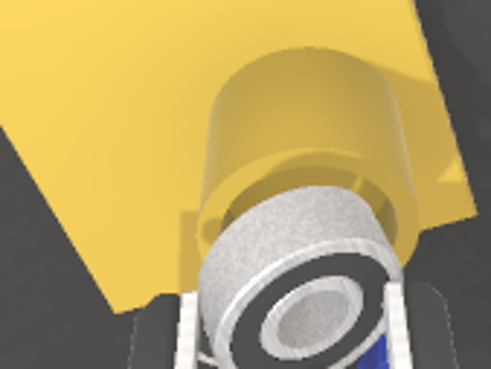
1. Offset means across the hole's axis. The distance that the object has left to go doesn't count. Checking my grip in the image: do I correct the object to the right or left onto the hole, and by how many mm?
Right, 2.5 mm
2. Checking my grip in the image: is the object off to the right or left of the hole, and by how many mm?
Left, 2.5 mm
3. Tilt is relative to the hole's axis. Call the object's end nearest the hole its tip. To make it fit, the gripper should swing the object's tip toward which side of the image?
Right
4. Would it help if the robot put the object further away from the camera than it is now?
Yes
